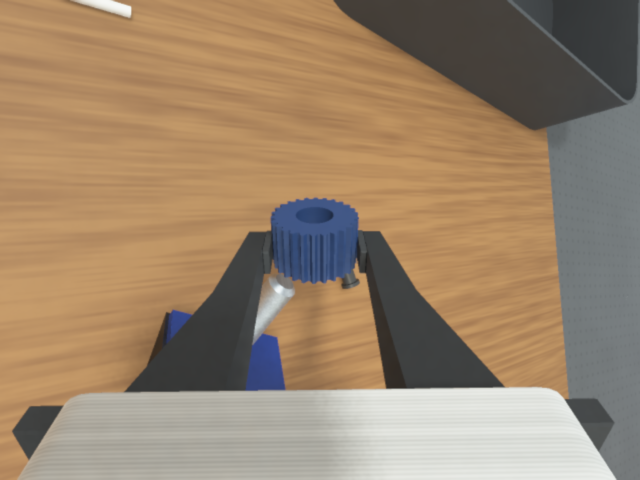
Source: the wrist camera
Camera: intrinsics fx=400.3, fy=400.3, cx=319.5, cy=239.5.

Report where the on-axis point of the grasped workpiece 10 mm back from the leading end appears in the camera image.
(314, 235)

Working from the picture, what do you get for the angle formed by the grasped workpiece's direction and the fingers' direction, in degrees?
90

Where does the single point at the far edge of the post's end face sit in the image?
(288, 277)

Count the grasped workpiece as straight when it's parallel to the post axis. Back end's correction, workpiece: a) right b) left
a

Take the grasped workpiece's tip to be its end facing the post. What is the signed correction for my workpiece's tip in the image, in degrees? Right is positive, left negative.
-33°

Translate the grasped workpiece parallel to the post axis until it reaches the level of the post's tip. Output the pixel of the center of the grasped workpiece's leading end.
(290, 289)

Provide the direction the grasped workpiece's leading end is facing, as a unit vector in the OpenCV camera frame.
[0.00, 0.87, 0.49]

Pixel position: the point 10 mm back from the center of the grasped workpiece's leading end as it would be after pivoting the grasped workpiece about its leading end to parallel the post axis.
(330, 240)

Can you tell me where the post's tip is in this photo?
(284, 281)

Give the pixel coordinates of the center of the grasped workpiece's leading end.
(315, 259)
